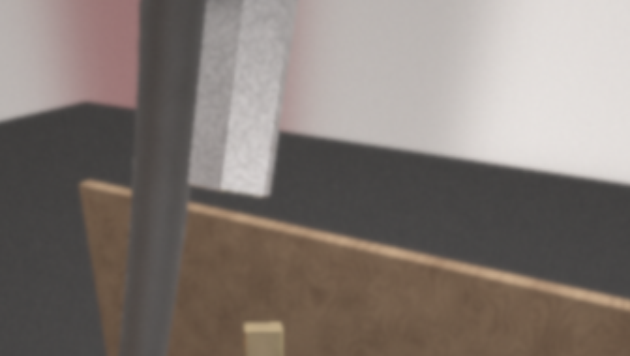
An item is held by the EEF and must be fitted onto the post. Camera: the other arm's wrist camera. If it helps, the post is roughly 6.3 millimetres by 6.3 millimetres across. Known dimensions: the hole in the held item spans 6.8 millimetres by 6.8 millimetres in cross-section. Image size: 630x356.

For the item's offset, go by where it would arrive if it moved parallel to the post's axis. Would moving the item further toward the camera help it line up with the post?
Yes
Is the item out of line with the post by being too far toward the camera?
No
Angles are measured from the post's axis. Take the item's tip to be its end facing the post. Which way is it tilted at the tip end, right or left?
left
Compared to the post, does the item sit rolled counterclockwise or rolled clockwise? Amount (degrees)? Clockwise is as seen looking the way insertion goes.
Clockwise, 10°
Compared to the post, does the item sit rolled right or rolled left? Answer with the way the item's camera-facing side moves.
Left
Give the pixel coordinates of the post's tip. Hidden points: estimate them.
(263, 327)
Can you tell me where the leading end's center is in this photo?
(229, 191)
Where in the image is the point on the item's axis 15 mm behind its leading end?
(242, 88)
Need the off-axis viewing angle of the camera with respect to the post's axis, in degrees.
76°
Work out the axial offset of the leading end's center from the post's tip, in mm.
21.8 mm
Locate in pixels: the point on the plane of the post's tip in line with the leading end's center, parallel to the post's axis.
(233, 323)
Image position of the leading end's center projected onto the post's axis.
(261, 190)
